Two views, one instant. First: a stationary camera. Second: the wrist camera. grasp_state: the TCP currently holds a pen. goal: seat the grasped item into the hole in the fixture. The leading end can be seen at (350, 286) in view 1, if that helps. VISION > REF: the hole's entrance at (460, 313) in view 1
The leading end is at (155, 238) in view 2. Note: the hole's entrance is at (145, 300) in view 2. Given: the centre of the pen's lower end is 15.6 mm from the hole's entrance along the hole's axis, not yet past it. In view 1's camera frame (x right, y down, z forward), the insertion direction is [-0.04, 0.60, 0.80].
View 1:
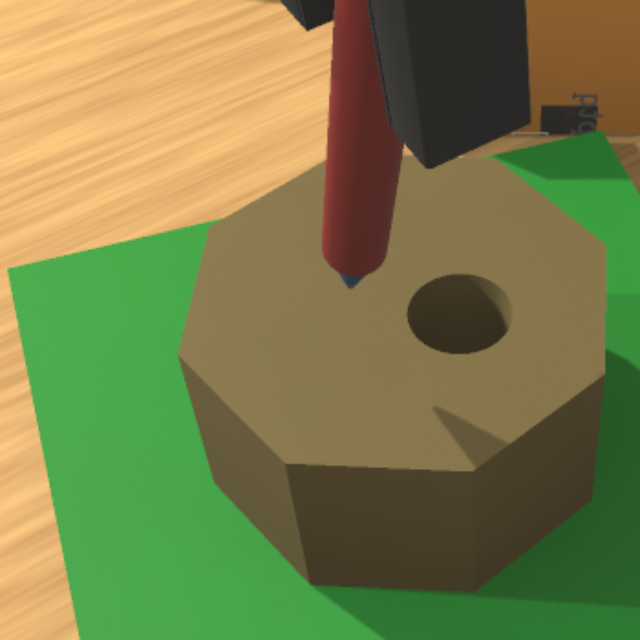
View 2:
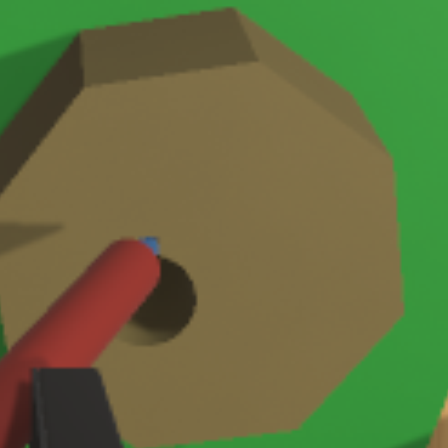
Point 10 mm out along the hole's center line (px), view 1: (458, 265)
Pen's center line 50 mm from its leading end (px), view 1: (372, 79)
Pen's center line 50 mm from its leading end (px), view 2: (28, 383)
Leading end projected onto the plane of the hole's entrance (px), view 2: (148, 197)
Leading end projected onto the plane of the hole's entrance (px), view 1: (359, 361)

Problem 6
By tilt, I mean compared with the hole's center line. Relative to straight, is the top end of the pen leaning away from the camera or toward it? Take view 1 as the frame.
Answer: It leans 19 degrees toward the camera.

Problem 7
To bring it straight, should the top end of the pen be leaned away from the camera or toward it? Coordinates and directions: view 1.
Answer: Lean it 19 degrees away from the camera.

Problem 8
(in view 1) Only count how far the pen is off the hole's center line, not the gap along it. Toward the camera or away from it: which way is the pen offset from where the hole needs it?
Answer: Toward

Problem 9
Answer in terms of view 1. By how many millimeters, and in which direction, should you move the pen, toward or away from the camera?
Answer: 8 mm away from the camera

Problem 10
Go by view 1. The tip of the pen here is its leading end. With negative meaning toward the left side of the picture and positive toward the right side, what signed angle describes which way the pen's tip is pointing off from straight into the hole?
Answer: -6°

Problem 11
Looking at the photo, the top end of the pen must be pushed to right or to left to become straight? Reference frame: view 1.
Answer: left

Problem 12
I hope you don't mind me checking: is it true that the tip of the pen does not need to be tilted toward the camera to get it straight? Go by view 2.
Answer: No

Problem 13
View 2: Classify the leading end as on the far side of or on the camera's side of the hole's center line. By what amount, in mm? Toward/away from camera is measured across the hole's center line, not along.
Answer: Camera's side, 16 mm

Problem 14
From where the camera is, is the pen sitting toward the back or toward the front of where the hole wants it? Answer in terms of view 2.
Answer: front

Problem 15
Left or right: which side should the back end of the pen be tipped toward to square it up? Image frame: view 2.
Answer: Right
